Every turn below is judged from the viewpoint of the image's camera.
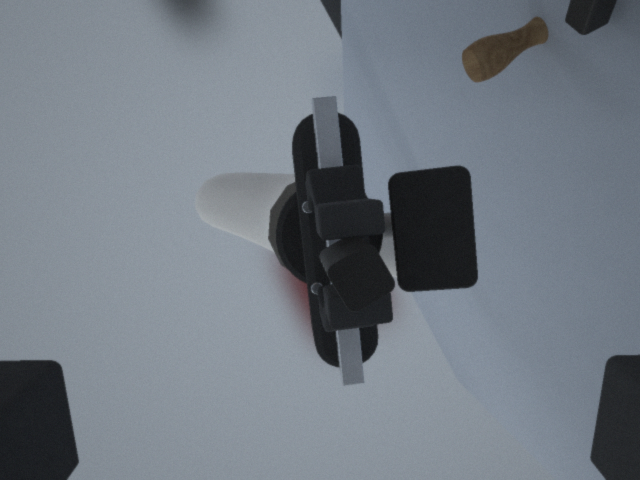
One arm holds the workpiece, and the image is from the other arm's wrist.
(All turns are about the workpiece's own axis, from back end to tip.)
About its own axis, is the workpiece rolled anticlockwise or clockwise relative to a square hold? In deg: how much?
25 deg anticlockwise
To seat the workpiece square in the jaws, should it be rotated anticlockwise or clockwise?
clockwise
